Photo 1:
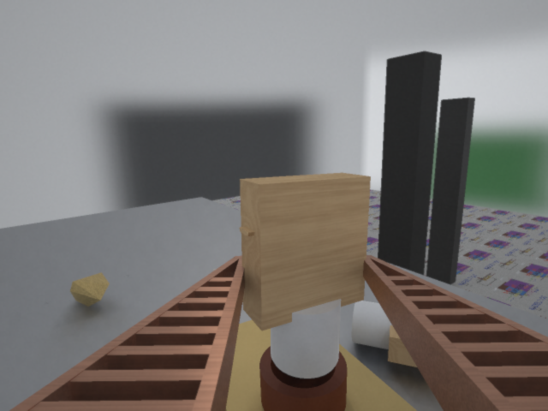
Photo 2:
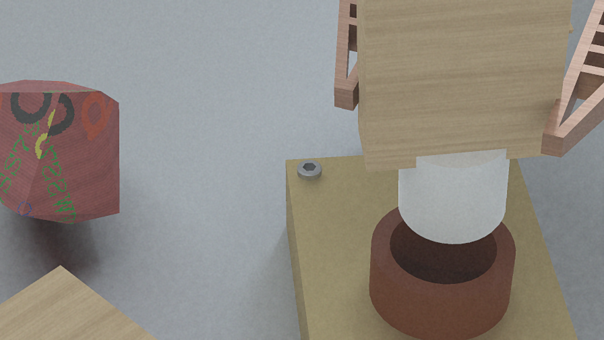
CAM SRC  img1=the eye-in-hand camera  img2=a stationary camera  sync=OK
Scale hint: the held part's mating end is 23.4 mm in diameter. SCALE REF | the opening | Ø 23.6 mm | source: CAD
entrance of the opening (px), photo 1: (302, 363)
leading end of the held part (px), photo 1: (304, 355)
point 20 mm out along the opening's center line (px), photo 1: (302, 314)
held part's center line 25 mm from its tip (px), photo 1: (305, 288)
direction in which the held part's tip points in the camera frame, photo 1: [0.00, 0.98, 0.20]
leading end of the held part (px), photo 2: (451, 208)
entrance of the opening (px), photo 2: (443, 245)
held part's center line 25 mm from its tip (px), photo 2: (455, 120)
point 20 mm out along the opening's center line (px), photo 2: (449, 177)
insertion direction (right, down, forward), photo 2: [0.00, 0.76, 0.65]
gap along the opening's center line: 0.71 cm
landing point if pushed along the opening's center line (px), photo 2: (449, 231)
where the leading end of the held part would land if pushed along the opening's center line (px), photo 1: (304, 372)
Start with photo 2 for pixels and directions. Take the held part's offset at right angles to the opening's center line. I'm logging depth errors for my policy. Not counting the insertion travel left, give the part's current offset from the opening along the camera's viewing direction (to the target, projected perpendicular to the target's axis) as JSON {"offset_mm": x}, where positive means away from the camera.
{"offset_mm": 4.7}
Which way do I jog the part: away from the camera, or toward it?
toward
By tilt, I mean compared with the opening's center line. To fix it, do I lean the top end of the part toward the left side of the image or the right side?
Right side
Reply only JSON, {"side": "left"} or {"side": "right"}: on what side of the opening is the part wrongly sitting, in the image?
{"side": "right"}
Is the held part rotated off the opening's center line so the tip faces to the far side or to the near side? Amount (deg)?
1.5° to the far side
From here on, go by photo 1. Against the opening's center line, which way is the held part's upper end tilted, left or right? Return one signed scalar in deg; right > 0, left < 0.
1.4
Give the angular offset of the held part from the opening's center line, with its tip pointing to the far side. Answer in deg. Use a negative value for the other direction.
-2.0
